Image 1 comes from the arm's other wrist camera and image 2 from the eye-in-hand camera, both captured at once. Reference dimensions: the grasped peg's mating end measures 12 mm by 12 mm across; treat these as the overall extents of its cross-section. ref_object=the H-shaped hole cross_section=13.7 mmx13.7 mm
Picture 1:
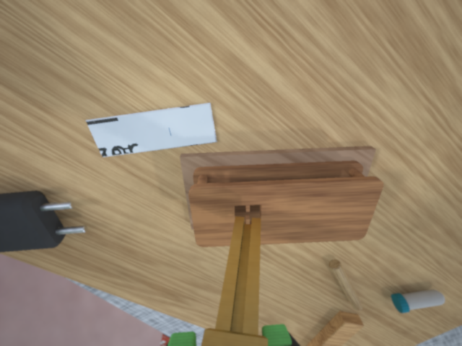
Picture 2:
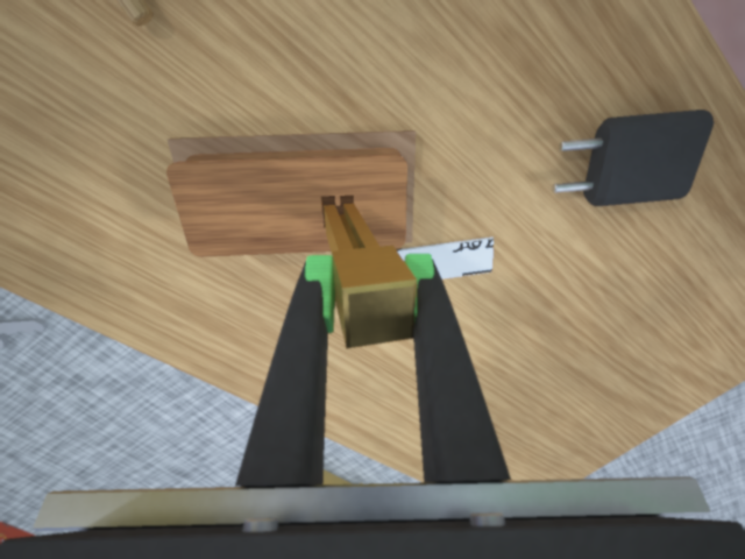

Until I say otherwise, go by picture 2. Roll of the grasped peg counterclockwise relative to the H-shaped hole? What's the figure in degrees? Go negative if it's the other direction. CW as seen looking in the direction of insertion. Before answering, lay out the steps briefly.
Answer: Across its tip, its midline runs from [324, 219] to [354, 217]
Matched to the H-shaped hole, that would run from [324, 220] to [354, 217]
So it's rolled about 1° clockwise
Answer: -1

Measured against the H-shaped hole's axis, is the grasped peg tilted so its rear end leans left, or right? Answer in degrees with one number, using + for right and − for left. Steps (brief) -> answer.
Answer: Tip at [339, 218]
50 mm back along its center line: [363, 276]
If it were straight, that would be at [334, 277]
The difference has a component of 29.6 px right
At about 3.6 px/mm, that's 29.6 / 3.6 = 8.2 mm
Its rear end leans asin(8.2 / 50) = 9° that way, so its tip points left
Answer: 9
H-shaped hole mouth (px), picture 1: [248, 215]
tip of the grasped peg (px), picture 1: [247, 226]
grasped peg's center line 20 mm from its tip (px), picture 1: [244, 261]
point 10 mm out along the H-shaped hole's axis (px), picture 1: [250, 229]
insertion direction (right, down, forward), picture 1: [-0.03, -0.48, 0.88]
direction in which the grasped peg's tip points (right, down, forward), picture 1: [0.14, -0.47, 0.87]
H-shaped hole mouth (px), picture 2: [338, 211]
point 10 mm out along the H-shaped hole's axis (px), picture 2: [337, 219]
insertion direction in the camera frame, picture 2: [-0.05, -0.47, 0.88]
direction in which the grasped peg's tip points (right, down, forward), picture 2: [-0.21, -0.46, 0.86]
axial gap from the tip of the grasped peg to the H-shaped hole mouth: 8.2 mm
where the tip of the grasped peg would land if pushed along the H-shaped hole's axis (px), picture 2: [340, 212]
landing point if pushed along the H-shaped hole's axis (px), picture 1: [246, 215]
